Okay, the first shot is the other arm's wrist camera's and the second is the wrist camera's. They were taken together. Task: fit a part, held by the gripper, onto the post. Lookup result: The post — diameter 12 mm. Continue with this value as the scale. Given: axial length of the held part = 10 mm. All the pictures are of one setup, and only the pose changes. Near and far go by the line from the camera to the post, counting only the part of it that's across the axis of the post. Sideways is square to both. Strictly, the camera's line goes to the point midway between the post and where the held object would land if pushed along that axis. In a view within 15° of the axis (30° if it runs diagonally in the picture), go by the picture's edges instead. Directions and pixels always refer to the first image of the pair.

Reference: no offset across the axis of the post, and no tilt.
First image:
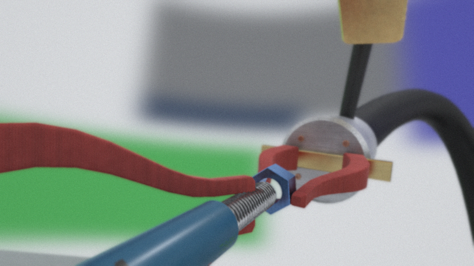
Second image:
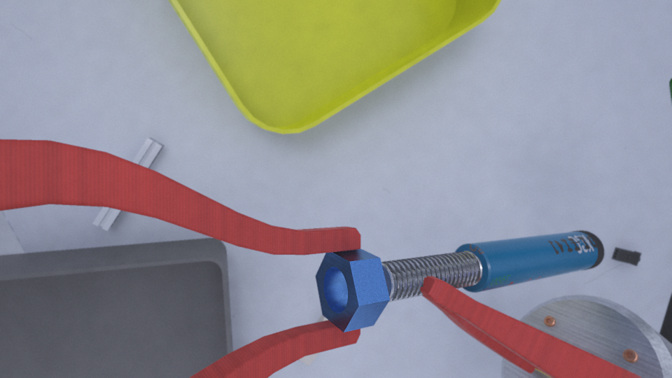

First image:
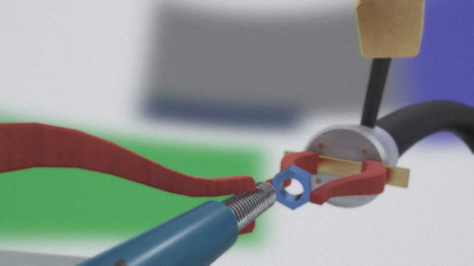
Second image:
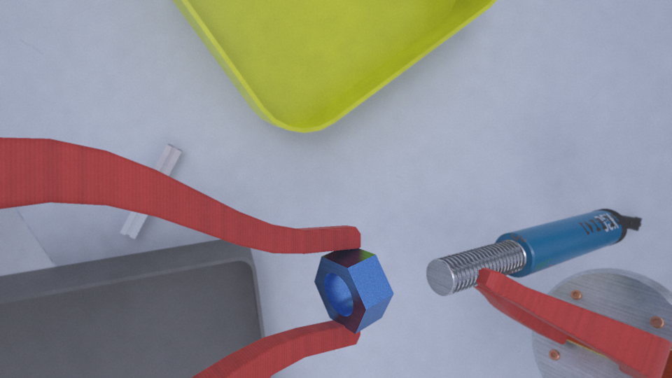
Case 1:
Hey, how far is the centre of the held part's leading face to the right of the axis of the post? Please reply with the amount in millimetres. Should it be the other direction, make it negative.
4

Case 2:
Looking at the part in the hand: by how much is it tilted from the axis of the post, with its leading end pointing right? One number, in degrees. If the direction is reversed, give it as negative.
9

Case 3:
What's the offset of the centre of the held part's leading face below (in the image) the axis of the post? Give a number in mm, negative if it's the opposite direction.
4

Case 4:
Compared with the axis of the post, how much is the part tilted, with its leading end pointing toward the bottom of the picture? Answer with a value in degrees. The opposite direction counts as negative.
4

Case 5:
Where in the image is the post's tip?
(264, 194)

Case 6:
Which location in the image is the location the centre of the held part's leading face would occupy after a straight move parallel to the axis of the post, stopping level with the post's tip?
(272, 204)

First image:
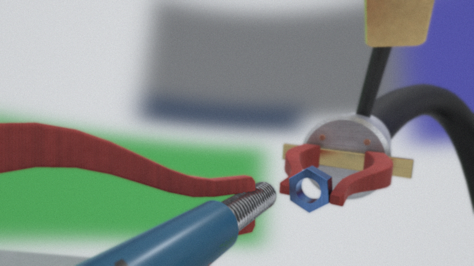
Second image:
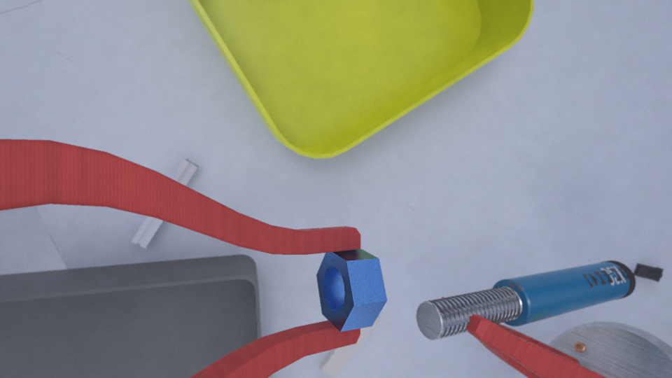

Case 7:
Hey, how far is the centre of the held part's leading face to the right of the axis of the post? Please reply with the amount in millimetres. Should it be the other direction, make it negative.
13

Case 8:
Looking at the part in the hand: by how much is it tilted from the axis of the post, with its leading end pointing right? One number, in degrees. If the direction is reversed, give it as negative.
0

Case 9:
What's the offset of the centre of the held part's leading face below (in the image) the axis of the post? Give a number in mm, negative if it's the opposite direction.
2

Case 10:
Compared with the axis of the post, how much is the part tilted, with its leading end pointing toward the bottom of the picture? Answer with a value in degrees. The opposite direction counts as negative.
-3

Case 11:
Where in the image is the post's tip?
(264, 194)

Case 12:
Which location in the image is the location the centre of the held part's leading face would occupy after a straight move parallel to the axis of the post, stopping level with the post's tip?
(293, 203)

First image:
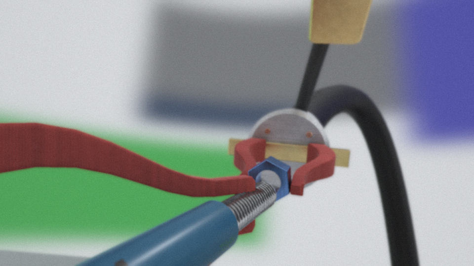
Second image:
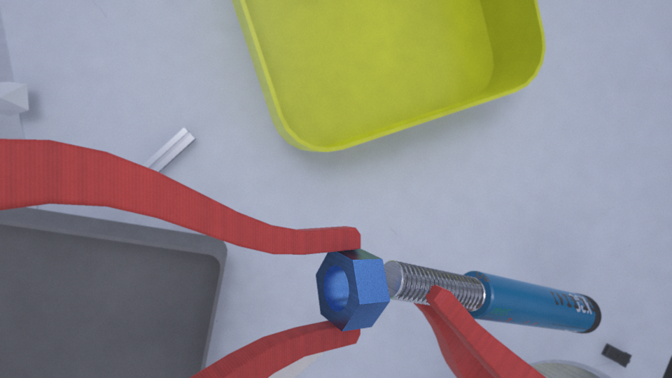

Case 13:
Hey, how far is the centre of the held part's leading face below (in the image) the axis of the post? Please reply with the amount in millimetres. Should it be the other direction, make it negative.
-4

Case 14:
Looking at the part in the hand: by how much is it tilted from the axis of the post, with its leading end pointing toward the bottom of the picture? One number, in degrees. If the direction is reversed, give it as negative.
8

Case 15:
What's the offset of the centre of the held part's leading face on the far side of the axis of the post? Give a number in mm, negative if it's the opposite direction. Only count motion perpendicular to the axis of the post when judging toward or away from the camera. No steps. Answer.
1

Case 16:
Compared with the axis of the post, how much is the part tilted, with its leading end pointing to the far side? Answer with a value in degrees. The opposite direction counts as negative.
-7

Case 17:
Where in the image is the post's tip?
(264, 194)

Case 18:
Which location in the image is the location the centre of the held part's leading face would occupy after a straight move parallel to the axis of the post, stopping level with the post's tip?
(259, 187)
